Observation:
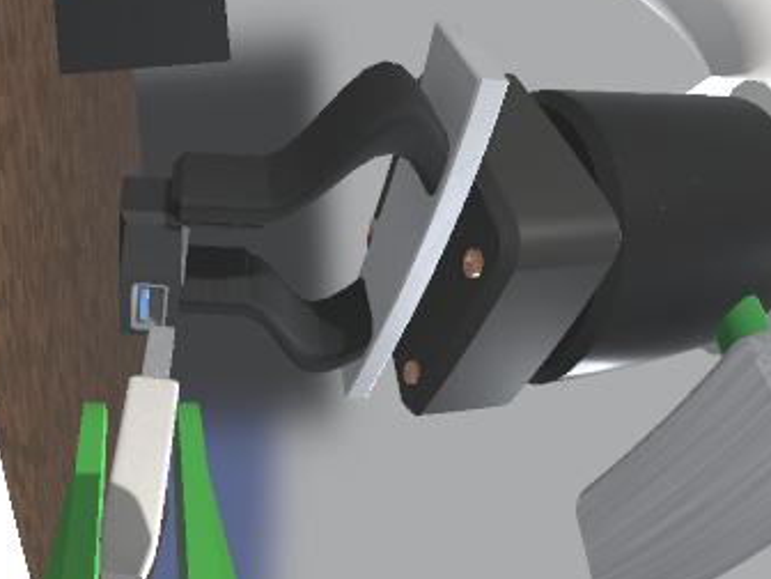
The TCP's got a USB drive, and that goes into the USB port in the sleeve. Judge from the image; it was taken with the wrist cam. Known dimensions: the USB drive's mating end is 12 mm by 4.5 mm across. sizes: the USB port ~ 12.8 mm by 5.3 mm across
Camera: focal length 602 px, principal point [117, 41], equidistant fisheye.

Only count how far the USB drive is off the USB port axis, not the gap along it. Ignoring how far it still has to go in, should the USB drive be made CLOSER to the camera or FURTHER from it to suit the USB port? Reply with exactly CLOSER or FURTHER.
CLOSER
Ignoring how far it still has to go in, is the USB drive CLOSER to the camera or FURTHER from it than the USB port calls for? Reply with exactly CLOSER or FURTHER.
FURTHER
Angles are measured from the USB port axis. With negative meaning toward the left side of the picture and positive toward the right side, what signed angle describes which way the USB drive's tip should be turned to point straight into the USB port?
-4°
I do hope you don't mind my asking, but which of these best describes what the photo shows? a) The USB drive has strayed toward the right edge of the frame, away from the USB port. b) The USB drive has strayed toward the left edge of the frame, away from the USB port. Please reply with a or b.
a
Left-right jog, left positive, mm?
2.6 mm
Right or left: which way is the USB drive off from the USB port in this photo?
It's off to the right.
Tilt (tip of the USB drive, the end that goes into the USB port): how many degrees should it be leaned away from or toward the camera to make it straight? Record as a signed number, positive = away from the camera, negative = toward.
-2°
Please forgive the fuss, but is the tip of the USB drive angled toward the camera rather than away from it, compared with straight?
No
